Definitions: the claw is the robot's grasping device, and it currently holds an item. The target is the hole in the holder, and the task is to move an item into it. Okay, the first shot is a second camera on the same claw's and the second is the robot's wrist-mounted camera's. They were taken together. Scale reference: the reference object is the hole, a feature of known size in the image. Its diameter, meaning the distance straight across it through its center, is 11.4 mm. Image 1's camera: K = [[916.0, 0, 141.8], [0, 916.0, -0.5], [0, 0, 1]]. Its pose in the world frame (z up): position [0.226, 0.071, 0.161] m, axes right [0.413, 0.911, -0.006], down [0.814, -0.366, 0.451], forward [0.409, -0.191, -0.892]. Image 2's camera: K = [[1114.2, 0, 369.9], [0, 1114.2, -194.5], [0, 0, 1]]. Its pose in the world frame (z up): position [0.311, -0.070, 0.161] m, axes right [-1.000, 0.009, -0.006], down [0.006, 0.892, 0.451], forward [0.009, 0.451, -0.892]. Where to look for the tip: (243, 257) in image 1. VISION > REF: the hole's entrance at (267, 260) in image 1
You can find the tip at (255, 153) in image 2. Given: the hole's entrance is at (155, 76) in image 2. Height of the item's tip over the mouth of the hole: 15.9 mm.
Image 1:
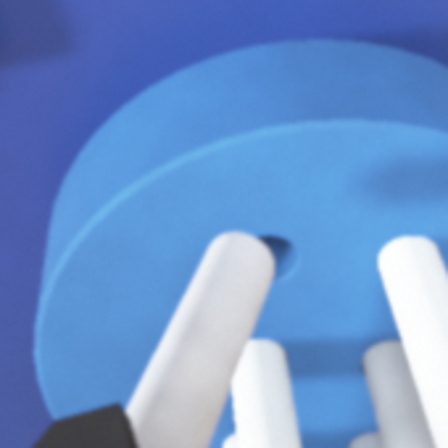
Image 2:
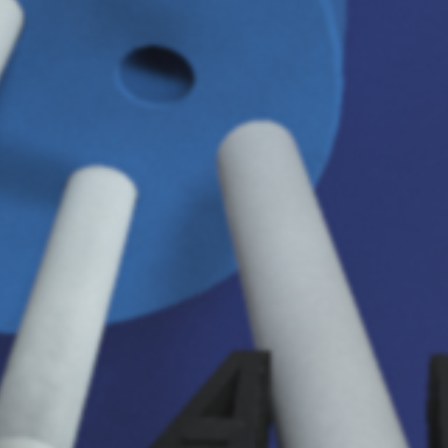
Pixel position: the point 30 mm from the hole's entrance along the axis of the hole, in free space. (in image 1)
(289, 393)
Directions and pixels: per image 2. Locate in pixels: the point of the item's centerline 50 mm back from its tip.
(328, 404)
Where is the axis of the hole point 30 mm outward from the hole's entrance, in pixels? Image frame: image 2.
(113, 234)
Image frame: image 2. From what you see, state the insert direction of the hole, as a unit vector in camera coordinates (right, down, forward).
[0.01, -0.45, 0.89]
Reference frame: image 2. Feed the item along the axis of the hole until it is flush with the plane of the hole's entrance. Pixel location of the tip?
(265, 77)
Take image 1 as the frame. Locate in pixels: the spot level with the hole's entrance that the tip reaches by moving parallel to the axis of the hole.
(235, 195)
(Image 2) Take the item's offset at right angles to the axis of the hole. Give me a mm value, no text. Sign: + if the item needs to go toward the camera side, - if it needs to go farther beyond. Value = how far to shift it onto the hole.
-3.6
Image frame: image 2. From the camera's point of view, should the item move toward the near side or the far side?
Toward the far side.
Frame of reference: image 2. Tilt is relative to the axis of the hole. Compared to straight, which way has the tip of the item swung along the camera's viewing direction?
Away from the camera
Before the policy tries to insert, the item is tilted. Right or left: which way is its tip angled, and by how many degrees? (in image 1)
Right, 18.6 degrees
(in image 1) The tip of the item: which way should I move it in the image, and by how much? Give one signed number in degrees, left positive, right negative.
18.6°
